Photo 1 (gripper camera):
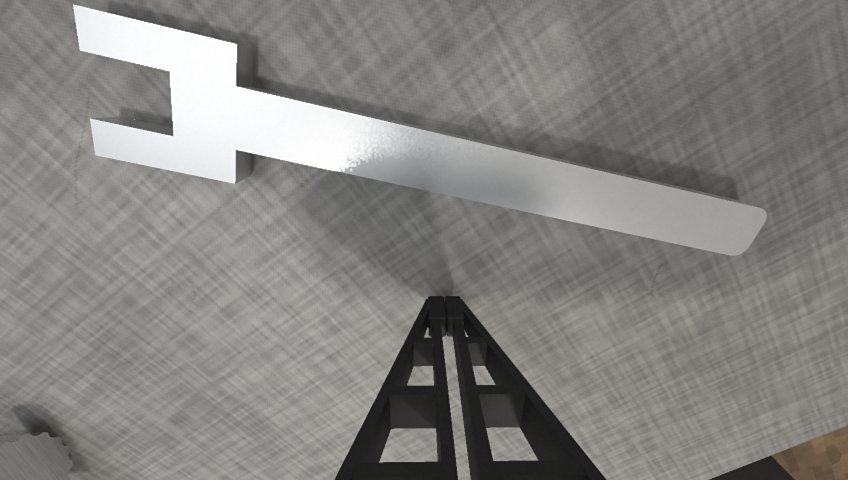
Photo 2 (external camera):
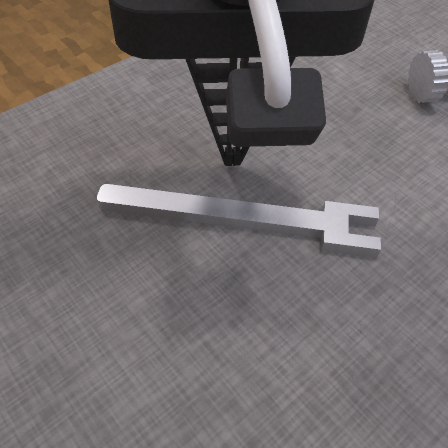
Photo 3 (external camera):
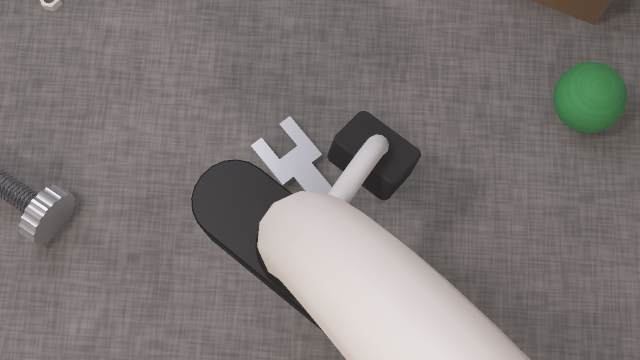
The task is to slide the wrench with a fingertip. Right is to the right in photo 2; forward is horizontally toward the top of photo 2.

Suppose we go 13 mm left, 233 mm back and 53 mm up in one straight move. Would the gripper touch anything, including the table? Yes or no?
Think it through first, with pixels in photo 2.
Path of the gripper's tip: [232, 162] to [215, 432]
Height above the table: 6 mm to 59 mm
Nothing is in the way.
Answer: No
